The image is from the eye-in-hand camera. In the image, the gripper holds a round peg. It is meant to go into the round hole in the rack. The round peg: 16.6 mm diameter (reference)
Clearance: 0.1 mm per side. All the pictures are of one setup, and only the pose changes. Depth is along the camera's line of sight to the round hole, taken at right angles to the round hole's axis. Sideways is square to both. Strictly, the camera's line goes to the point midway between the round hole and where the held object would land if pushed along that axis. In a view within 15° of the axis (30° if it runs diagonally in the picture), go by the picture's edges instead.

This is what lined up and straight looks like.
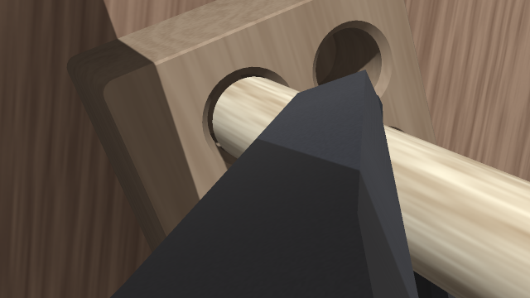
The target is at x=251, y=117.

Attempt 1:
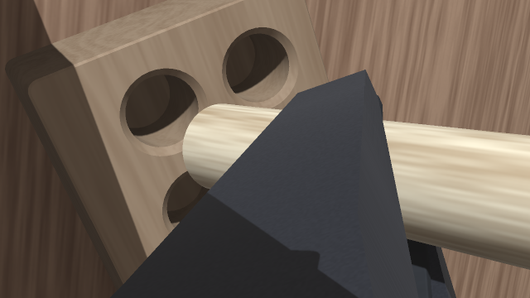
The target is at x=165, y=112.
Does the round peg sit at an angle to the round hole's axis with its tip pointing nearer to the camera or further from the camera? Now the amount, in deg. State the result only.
nearer, 5°

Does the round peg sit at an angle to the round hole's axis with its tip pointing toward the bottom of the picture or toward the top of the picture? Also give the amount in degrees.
down, 12°

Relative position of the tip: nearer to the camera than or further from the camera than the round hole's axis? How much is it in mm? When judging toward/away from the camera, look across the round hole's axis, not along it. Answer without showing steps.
0.0 mm

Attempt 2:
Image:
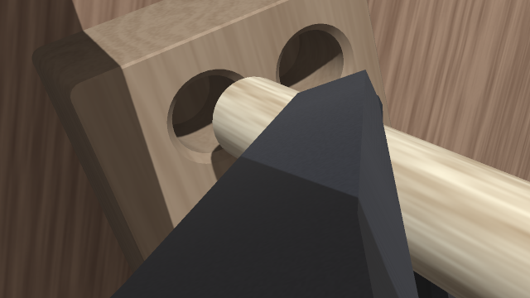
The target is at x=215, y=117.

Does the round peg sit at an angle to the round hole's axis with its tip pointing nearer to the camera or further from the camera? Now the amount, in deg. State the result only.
further, 5°

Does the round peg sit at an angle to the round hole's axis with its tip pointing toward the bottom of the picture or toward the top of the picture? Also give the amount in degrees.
down, 3°

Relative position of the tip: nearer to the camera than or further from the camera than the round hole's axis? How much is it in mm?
further, 1.6 mm

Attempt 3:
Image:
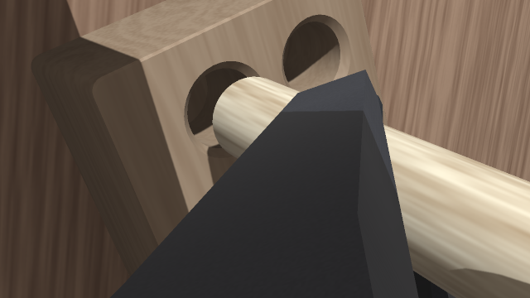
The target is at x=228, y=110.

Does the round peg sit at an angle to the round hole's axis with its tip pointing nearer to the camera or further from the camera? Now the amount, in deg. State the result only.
further, 10°

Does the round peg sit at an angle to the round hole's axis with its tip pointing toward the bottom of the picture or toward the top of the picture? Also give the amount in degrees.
up, 4°

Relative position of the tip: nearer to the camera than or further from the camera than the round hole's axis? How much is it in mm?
further, 0.1 mm

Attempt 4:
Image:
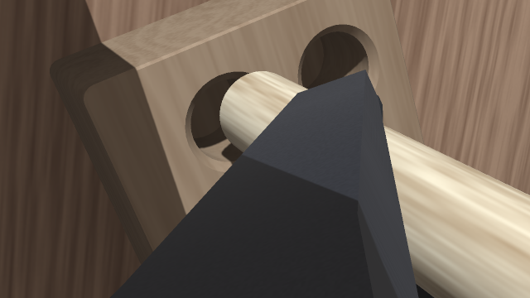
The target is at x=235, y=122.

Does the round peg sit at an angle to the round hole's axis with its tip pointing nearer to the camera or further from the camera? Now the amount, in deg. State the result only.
further, 1°

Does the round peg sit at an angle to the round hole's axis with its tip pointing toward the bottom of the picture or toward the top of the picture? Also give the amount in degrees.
up, 3°

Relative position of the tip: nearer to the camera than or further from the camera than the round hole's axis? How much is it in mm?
further, 3.4 mm

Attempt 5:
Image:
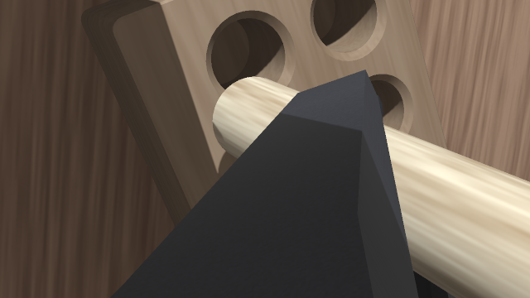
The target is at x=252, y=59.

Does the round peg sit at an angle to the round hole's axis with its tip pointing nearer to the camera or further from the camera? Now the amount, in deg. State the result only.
nearer, 2°

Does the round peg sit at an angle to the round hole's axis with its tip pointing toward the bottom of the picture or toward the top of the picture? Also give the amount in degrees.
up, 2°

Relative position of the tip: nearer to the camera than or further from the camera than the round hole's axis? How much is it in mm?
nearer, 0.8 mm

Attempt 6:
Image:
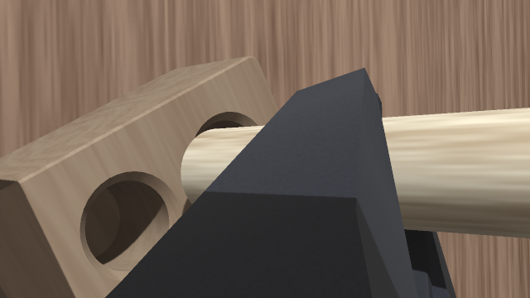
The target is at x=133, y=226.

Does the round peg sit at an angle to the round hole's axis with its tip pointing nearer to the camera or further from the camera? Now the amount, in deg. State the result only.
0°

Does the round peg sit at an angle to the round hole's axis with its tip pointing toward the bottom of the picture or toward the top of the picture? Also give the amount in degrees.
0°

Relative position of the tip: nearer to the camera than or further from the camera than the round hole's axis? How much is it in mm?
further, 12.0 mm

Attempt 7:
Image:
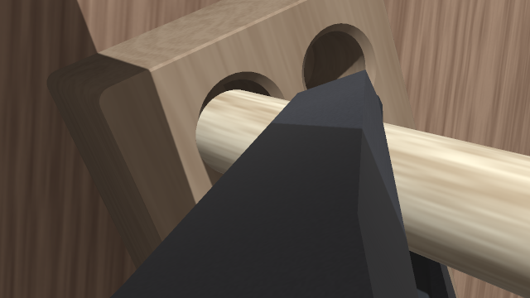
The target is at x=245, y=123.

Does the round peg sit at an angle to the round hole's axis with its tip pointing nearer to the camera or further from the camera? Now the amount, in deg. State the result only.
0°

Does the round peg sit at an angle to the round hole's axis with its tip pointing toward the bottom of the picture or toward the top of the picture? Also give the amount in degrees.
0°

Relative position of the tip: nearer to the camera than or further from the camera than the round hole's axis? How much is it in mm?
nearer, 1.7 mm
